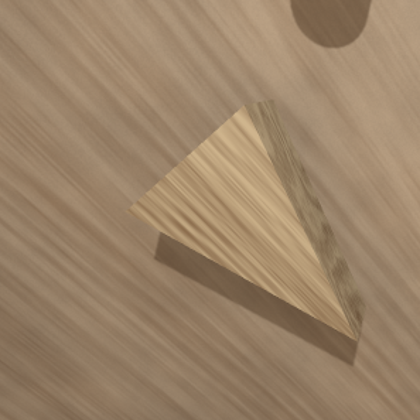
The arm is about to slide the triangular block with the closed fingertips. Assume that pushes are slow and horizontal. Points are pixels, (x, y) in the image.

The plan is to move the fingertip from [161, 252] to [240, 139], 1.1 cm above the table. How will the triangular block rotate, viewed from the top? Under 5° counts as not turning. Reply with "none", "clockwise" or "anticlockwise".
clockwise
